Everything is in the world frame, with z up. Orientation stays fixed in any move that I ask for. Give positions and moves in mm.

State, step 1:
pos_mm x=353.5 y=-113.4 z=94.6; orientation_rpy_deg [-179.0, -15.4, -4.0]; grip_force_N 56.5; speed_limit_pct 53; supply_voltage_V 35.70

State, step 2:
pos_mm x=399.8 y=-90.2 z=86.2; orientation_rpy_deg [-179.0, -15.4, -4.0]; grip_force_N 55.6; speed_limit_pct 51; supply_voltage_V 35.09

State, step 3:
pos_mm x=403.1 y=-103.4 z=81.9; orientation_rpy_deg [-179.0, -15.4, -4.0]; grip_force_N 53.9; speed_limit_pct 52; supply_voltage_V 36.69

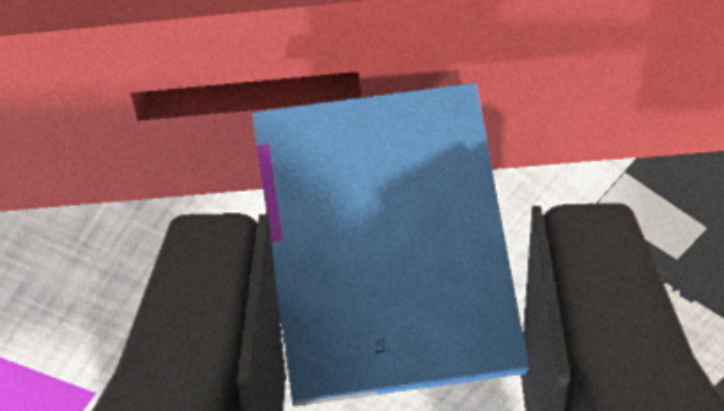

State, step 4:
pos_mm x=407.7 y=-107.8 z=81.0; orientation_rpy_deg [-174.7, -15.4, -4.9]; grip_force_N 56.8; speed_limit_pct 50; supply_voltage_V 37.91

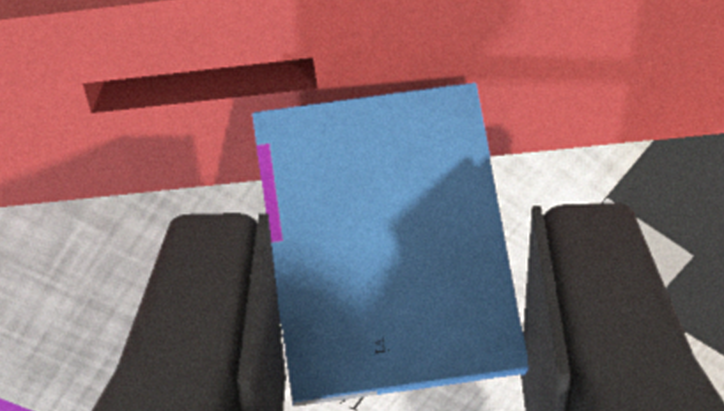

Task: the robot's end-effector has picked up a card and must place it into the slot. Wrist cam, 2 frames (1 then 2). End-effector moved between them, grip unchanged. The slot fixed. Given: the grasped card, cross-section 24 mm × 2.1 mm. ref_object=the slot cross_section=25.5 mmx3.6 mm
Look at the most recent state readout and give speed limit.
50%
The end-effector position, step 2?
x=399.8 y=-90.2 z=86.2
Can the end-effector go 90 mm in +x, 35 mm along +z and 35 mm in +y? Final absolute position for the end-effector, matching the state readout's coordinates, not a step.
x=497.7 y=-72.8 z=116.0
